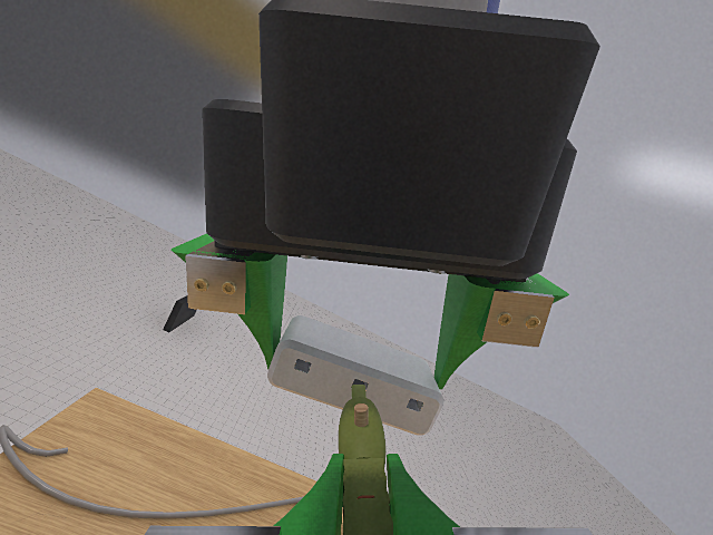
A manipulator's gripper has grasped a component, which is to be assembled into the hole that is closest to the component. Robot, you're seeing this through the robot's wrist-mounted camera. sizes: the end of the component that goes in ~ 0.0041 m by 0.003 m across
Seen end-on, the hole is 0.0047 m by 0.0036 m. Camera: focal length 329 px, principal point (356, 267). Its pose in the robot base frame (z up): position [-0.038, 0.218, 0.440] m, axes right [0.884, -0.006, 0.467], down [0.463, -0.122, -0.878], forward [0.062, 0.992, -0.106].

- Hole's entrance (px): (359, 385)
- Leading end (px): (358, 387)
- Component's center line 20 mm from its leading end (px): (361, 434)
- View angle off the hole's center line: 31.2 deg
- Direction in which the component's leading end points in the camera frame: [-0.03, -0.23, 0.97]
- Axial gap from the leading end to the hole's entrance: 3.3 mm
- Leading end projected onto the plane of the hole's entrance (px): (358, 382)
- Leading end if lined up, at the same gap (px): (359, 391)

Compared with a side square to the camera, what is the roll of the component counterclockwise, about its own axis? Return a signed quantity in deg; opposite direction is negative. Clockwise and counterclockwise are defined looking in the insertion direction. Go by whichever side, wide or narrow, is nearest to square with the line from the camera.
-2.6

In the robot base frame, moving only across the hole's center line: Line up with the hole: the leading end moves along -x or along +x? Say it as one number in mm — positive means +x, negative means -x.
1.1

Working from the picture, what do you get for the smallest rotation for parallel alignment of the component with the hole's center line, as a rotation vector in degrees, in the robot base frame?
[-1, 0, -2]

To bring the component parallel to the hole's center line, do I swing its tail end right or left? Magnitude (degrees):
1.3 deg left

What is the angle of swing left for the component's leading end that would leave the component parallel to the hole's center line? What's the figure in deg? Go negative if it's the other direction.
-1.3

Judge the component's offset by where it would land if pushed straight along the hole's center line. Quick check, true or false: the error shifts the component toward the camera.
True

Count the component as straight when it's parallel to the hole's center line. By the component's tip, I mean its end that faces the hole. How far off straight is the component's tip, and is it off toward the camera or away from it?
1.9°, toward the camera

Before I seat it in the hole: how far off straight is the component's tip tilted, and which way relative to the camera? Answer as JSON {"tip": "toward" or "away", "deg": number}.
{"tip": "toward", "deg": 1.9}

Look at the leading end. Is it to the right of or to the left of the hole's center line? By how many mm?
0.5 mm left

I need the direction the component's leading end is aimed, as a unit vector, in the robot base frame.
[-0.07, 0.99, 0.08]

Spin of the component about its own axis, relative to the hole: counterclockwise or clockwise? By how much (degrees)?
22.1 deg counterclockwise

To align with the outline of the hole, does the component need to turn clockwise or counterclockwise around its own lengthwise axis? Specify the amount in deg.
22.1 deg clockwise
